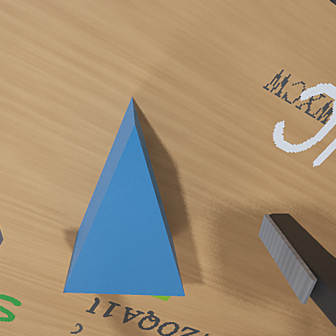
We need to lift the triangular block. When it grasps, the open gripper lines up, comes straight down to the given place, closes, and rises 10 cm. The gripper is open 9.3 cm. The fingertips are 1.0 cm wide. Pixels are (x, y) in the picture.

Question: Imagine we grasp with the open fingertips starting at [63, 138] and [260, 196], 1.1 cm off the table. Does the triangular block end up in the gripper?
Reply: Yes.
